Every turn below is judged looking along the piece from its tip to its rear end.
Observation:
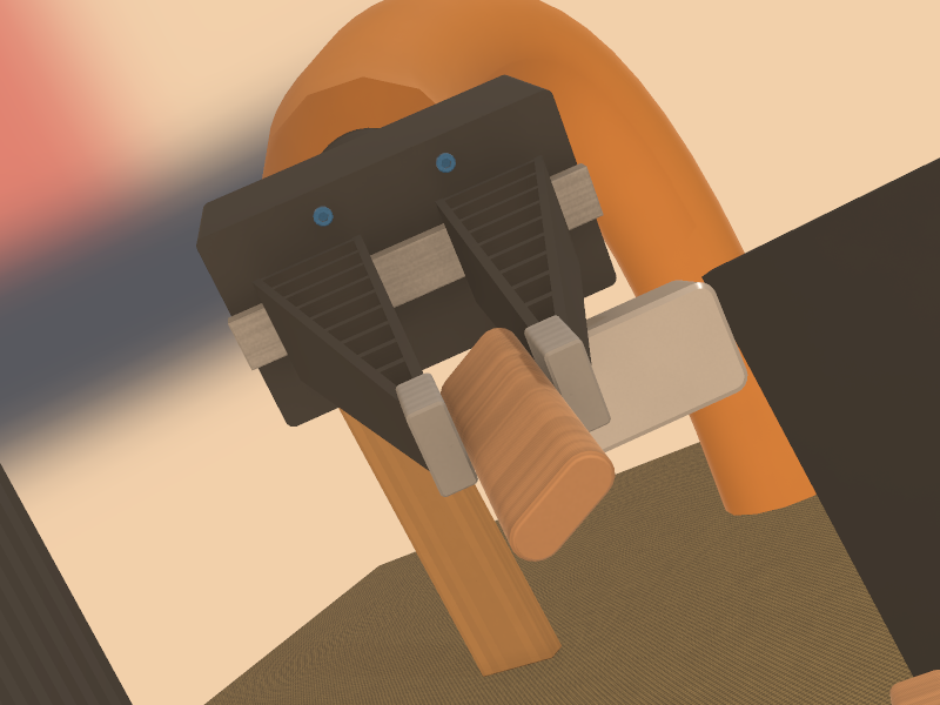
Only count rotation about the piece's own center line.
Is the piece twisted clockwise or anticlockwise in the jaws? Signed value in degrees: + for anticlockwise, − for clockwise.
29

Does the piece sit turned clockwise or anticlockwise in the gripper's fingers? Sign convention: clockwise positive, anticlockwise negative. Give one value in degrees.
-29
